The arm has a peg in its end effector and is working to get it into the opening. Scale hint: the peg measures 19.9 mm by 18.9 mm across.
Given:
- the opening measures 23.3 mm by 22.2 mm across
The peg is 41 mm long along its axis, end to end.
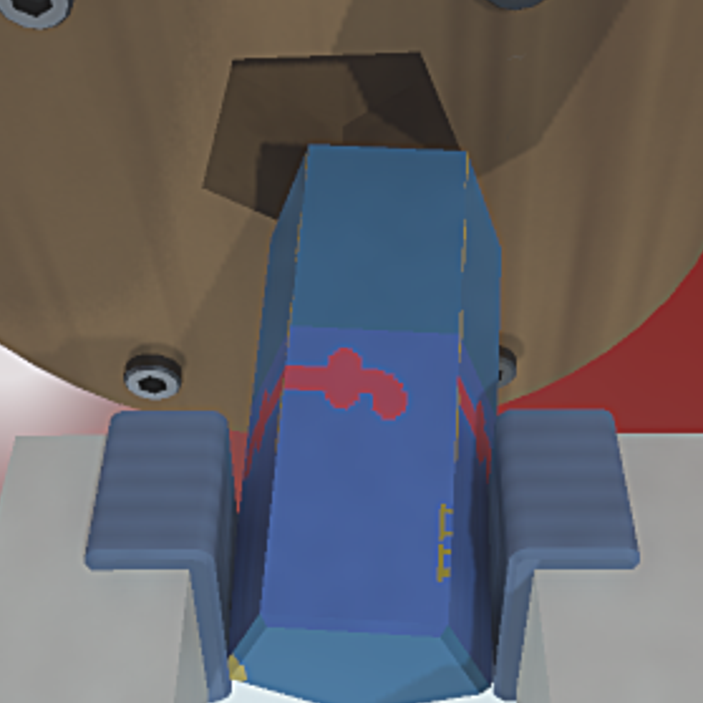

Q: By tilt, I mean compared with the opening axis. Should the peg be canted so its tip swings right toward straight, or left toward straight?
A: Left
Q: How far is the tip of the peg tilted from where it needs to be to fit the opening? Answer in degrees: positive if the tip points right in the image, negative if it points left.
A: +4°
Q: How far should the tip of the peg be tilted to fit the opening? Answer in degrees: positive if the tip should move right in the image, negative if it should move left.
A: -4°
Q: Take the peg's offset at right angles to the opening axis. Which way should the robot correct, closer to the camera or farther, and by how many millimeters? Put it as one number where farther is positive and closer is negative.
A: -3.0 mm
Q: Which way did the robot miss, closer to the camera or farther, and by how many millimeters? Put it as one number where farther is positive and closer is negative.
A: +3.0 mm
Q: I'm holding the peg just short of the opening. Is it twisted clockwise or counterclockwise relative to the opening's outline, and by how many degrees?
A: Clockwise, 2 degrees.
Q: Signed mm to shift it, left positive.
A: 4.4 mm
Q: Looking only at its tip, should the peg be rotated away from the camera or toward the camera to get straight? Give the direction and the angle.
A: Away from the camera, 3°
